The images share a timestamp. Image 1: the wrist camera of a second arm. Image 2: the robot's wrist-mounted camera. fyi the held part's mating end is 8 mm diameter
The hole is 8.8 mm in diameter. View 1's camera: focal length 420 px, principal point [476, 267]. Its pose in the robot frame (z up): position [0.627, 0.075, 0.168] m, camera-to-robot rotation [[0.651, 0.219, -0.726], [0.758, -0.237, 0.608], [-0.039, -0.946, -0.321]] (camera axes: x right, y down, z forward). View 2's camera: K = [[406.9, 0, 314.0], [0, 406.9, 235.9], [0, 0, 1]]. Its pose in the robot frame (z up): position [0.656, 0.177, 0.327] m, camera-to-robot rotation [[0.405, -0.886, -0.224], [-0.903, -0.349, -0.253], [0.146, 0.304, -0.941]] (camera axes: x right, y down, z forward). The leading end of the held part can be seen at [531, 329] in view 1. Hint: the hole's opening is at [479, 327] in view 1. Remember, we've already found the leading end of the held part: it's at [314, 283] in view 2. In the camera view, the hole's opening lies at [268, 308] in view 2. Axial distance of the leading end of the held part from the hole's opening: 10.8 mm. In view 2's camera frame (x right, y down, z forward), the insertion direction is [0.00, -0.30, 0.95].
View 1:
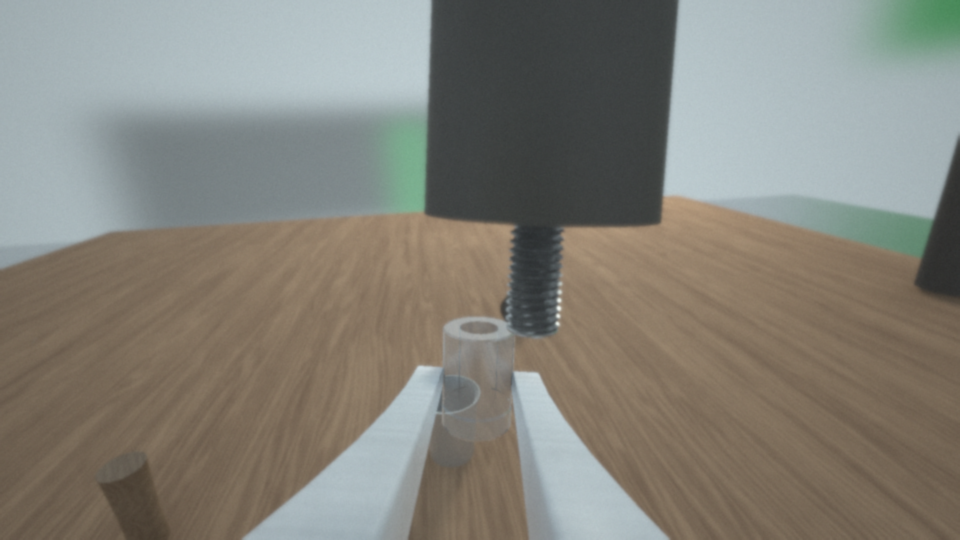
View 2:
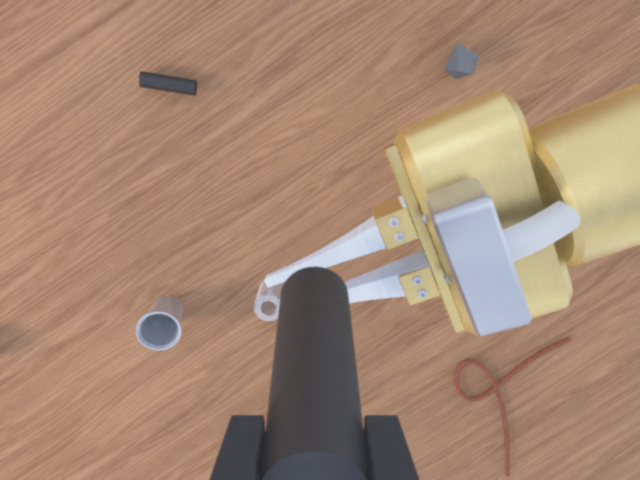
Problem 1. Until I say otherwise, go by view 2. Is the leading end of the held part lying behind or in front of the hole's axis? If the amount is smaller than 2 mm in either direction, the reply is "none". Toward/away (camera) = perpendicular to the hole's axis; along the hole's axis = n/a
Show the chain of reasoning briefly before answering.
View 2: tip at [314, 283], hole at [268, 308]
View 1: tip at [531, 329], hole at [479, 327]
Let g be the gap along the axis, d the offset away from view 2's camera, and s the offset to the right in view 2
s ≈ 22.3 mm
In view 2 it looks -17.1 mm out along the axis: 0.48 g + 0.88 d - 0.09 s = -17.1
In view 1 it looks -0.1 mm out along the axis: 0.94 g + 0.17 d - 0.28 s = -0.1
Solving: g = 10.7 mm, d = -23.0 mm
Final answer: in front
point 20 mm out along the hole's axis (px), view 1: [481, 239]
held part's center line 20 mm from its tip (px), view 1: [539, 193]
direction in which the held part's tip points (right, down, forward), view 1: [-0.03, 0.98, 0.19]
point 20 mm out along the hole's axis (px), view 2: [264, 327]
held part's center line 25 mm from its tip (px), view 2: [314, 306]
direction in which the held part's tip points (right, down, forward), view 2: [0.00, -0.30, 0.95]
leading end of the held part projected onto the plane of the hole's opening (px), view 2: [314, 274]
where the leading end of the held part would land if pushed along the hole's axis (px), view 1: [528, 396]
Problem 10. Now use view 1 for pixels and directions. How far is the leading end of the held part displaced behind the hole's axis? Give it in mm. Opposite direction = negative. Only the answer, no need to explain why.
-30.7
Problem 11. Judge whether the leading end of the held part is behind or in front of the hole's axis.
in front
